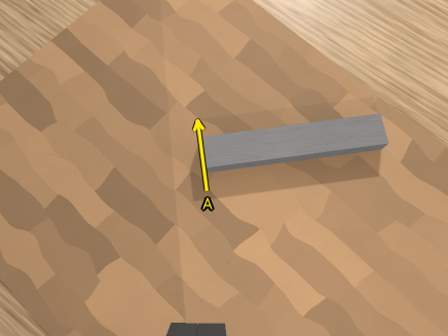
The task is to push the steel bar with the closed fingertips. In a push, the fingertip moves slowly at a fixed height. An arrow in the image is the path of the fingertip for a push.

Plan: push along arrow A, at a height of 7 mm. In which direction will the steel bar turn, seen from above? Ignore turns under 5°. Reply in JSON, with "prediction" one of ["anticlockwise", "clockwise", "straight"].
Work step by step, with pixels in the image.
The push goes from [206, 189] to [197, 120].
In the image, it goes mostly up.
The center of mass is at [291, 143].
The push's line passes left of the center of mass.
Pushing up, left of the center of mass, turns it clockwise.
Answer: {"prediction": "clockwise"}
